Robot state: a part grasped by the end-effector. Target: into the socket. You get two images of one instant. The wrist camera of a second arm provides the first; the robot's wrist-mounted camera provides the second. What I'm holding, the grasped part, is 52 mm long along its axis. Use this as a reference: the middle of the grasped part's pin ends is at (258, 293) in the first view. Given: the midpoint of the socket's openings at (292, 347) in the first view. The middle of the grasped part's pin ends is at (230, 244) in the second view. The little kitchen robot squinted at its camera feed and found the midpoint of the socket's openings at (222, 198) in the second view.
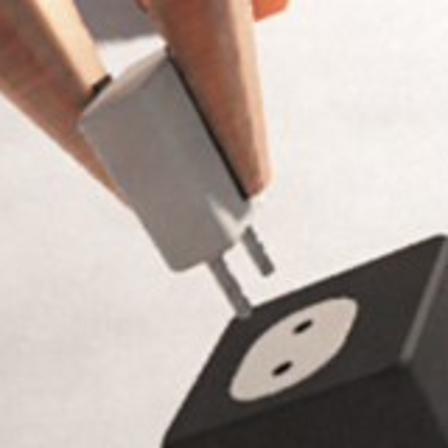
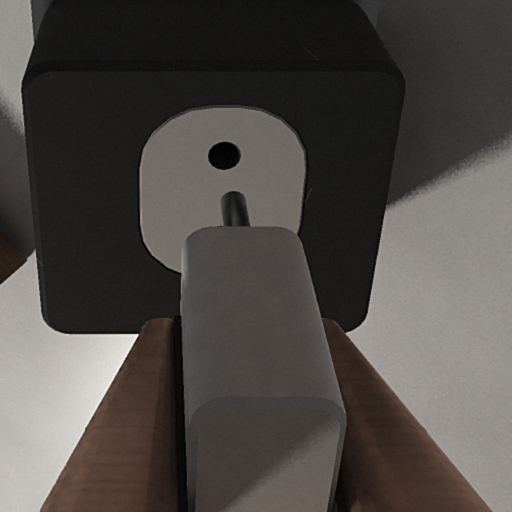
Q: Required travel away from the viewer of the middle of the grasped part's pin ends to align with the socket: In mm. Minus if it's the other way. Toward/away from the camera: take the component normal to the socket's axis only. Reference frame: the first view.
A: 0.2

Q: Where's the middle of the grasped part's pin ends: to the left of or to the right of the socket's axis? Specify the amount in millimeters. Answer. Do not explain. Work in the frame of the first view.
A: 0.5 mm left

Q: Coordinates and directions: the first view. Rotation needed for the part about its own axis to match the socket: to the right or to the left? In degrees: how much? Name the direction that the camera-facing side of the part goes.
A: 0°
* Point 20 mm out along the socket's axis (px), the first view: (249, 275)
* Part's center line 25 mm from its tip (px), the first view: (200, 195)
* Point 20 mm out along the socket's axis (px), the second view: (230, 262)
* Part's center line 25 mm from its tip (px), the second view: (243, 343)
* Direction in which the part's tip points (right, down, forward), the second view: [0.00, -0.50, 0.86]
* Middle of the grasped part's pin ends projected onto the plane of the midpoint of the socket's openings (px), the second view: (223, 196)
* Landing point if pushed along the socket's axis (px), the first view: (291, 348)

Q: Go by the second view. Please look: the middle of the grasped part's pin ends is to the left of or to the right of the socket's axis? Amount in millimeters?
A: 0.4 mm right
